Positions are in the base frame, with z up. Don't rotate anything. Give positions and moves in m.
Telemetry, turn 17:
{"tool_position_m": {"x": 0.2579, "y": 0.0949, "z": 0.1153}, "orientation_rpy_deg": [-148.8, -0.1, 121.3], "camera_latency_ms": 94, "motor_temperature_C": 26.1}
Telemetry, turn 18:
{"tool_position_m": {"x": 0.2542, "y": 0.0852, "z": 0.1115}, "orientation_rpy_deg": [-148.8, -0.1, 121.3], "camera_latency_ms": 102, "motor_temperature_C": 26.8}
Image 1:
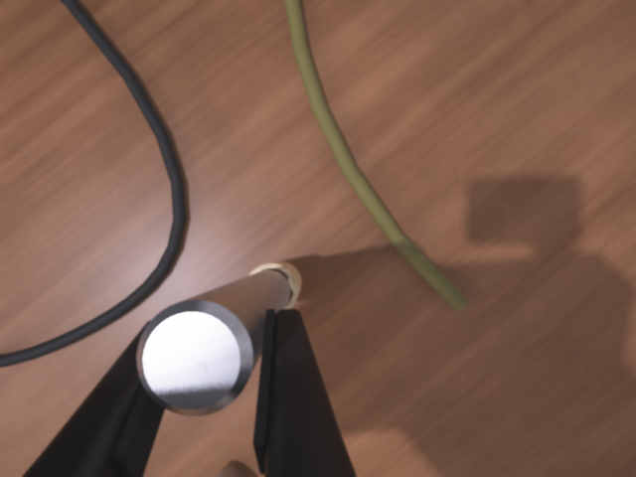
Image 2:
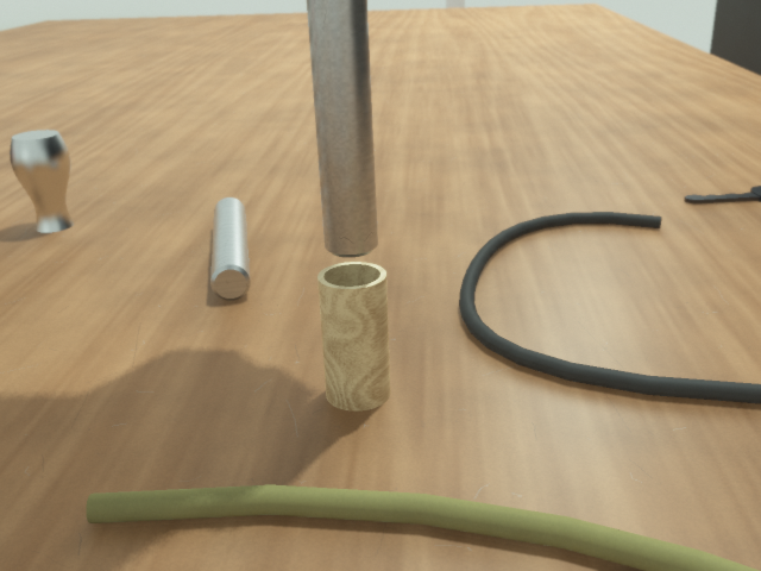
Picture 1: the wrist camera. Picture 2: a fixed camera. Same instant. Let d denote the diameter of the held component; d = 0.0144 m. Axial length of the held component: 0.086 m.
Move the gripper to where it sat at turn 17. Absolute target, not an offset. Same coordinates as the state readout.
{"x": 0.2579, "y": 0.0949, "z": 0.1153}
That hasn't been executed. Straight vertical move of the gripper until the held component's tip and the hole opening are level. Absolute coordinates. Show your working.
Now at {"x": 0.2542, "y": 0.0852, "z": 0.1115}
Move by {"x": 0.0000, "y": 0.0000, "z": -0.0075}
x: 0.2542 + 0.0000 = 0.2542
y: 0.0852 + 0.0000 = 0.0852
z: 0.1115 - 0.0075 = 0.1040
So: {"x": 0.2542, "y": 0.0852, "z": 0.1040}
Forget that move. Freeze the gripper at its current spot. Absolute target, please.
{"x": 0.2542, "y": 0.0852, "z": 0.1115}
